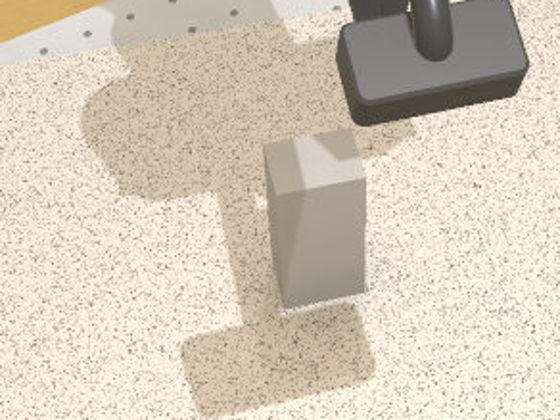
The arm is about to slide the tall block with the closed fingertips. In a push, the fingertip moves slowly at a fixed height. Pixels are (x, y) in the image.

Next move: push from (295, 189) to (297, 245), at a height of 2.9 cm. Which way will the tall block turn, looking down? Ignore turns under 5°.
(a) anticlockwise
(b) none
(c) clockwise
a
